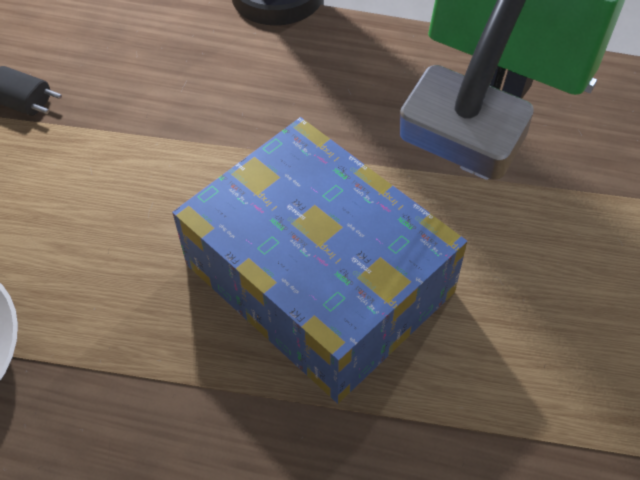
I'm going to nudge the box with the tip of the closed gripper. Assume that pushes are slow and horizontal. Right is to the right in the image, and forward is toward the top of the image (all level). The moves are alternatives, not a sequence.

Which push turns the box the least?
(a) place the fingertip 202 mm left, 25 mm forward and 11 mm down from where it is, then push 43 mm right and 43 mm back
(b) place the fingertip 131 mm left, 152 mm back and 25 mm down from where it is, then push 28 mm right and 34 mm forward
(a)

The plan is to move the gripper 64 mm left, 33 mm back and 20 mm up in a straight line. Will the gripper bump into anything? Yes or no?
No

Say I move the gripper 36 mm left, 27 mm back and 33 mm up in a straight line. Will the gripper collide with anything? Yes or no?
No

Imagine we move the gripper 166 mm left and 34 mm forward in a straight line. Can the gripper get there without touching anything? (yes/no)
no

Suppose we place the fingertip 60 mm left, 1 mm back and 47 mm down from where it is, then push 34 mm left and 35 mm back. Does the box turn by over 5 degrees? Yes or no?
No

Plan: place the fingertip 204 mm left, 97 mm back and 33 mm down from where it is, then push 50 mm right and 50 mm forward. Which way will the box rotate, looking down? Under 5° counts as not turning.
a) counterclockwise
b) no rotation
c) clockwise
c
